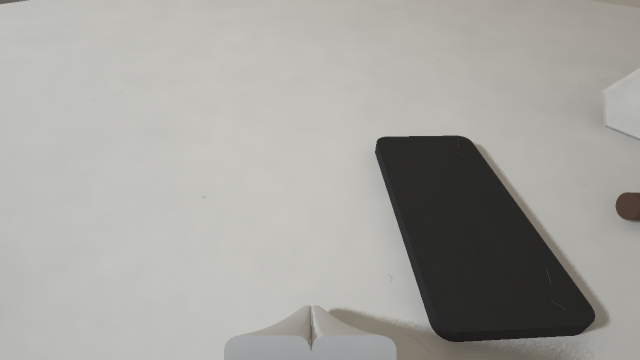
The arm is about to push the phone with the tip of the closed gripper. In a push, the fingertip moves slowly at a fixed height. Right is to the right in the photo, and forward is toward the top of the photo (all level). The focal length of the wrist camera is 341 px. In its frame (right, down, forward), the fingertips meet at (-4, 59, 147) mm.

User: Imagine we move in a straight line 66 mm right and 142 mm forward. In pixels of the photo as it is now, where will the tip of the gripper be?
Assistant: (402, 139)

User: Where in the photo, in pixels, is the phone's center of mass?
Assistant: (456, 210)

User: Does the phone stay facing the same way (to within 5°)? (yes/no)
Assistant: no

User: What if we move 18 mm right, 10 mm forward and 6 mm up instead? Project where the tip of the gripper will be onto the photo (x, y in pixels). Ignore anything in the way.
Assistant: (351, 290)

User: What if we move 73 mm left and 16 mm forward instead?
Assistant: (155, 283)
